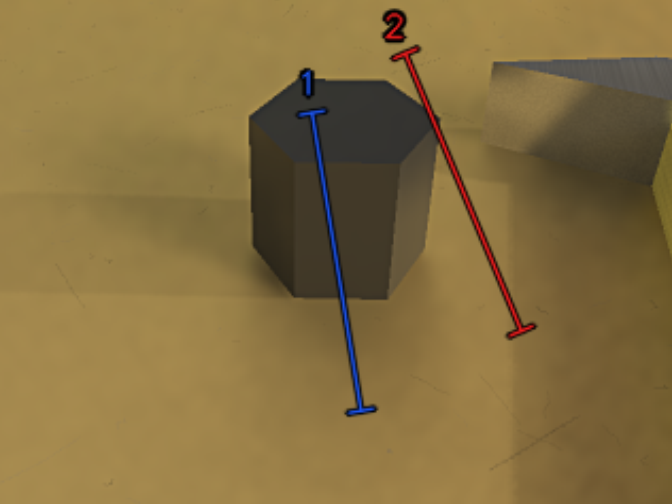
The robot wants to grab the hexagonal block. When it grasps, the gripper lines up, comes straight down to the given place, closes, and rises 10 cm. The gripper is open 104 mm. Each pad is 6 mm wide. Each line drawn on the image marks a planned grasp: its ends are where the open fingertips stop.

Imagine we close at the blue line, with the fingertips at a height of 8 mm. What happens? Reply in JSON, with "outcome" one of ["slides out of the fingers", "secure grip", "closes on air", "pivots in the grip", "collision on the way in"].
{"outcome": "secure grip"}
